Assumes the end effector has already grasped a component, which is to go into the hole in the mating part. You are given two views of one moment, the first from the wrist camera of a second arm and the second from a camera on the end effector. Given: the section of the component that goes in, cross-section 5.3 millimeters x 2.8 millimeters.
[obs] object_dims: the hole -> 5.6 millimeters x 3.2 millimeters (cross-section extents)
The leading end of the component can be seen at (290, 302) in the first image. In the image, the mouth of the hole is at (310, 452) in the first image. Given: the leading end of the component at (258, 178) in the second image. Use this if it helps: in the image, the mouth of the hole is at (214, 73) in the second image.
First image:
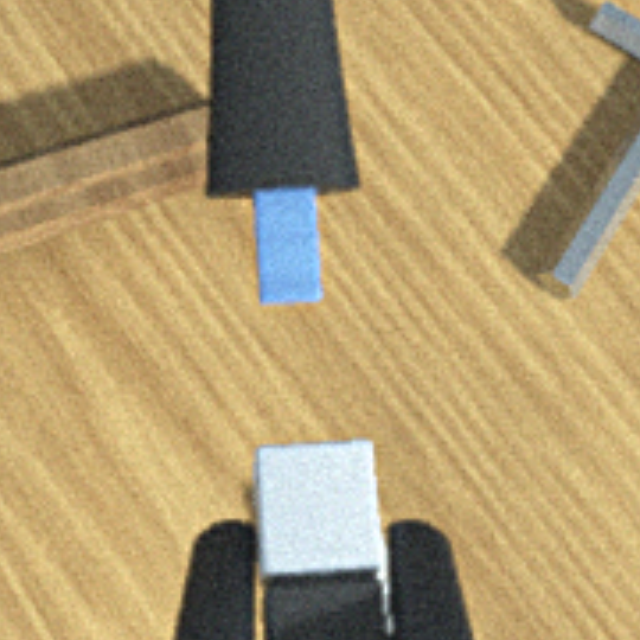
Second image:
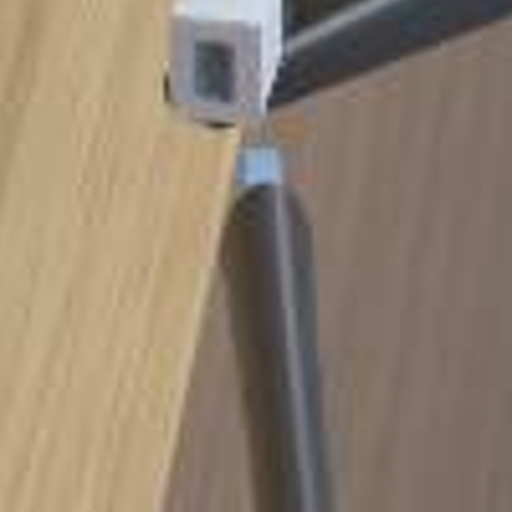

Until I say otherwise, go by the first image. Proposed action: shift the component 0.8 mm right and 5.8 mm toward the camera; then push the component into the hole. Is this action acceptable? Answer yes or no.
No. That move goes the wrong way. Swing the component's tail end 13.9° away from the camera, pivoting on its leading end. Shift the component 0.8 mm right and 5.8 mm away from the camera. Then slide it straight in.
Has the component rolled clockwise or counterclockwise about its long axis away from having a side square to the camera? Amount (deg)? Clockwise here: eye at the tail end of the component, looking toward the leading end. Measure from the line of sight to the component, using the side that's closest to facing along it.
Counterclockwise, 3.6°
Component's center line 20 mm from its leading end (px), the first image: (276, 74)
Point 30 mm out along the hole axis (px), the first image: (286, 133)
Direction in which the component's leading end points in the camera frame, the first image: [0.06, 0.98, -0.21]
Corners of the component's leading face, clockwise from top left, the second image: (240, 150), (277, 149), (277, 205), (240, 206)
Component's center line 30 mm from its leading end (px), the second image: (287, 446)
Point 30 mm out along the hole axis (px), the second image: (132, 308)
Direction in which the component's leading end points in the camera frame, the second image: [-0.08, -0.52, 0.85]
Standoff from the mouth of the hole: 11.7 mm
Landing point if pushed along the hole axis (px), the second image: (284, 92)
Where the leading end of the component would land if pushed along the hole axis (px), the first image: (300, 435)
